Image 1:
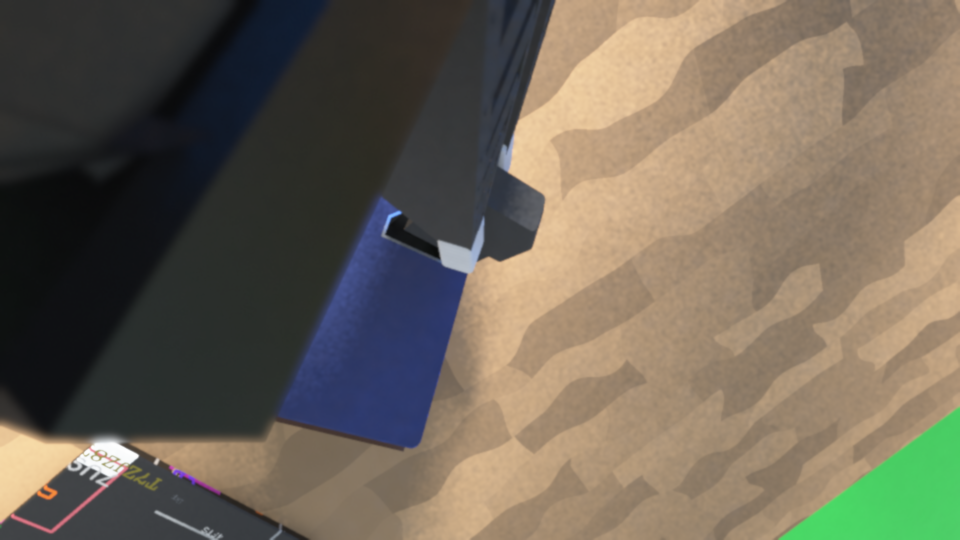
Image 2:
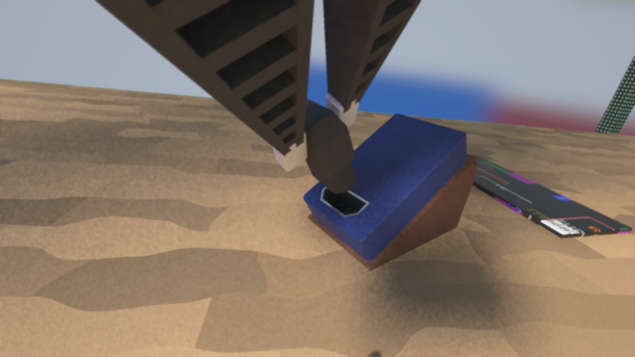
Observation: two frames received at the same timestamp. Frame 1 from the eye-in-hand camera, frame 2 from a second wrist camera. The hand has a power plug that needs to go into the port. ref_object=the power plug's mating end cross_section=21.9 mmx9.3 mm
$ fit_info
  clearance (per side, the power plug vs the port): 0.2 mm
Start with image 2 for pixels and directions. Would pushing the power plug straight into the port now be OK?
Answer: No. Swing the power plug's tail end 2.7 degrees left and 2.1 degrees farther from the camera, pivoting on its tip. Turn it 3.5 degrees counterclockwise, as seen from its tail end. Shift the power plug 3 mm closer to the camera. Then guide it straight in.
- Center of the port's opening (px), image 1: (422, 236)
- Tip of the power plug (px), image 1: (444, 233)
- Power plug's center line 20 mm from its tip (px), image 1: (475, 212)
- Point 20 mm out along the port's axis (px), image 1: (452, 216)
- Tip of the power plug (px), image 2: (331, 178)
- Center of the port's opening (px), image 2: (341, 199)
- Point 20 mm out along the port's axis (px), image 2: (325, 167)
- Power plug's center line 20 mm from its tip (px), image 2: (317, 142)
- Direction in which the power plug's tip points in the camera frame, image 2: [0.30, 0.66, 0.69]
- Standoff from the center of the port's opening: 11 mm
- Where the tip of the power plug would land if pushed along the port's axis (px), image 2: (339, 195)
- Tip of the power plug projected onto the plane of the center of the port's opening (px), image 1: (428, 243)
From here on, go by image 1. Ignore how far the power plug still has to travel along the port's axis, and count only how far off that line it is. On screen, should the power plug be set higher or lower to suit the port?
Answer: higher
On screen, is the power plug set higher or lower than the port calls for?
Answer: lower
